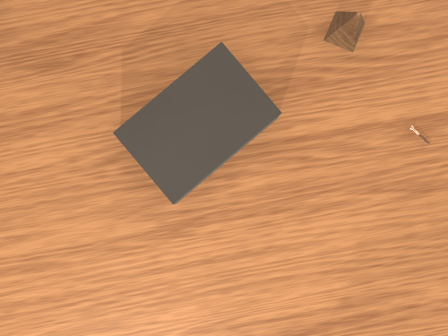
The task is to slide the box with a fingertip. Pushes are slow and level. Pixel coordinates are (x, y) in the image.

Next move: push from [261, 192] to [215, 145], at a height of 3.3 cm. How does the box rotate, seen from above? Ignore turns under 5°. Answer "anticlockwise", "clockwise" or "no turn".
no turn
